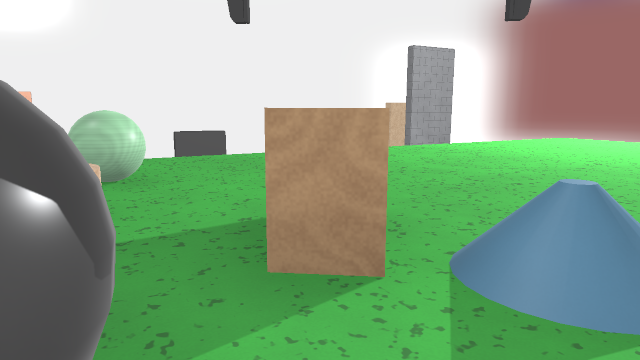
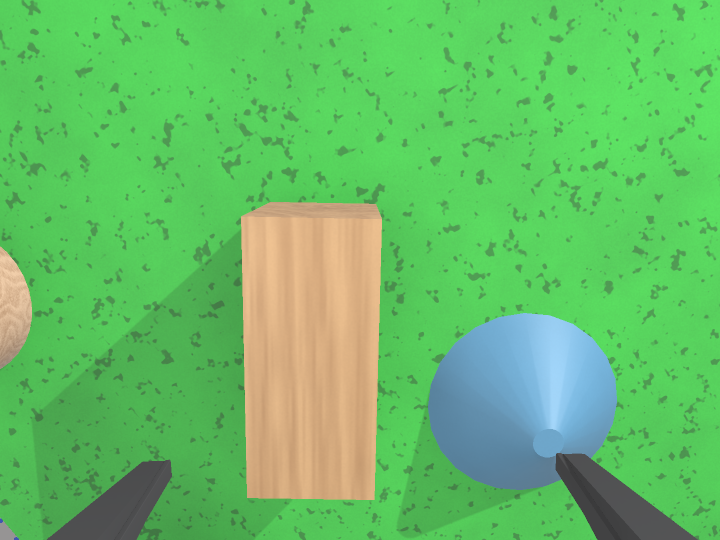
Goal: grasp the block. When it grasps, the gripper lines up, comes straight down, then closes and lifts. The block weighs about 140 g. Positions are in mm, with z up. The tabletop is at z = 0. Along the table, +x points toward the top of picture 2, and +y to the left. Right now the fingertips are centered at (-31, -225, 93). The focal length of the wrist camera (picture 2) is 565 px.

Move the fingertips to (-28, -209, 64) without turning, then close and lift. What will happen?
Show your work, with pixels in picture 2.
Open fingertips: (149, 408) and (472, 403)
Their height above the table: 64 mm
Way in: clear.
Between the pads: nothing. They close 5 mm short of it.
Answer: The fingers miss it, and close on air.
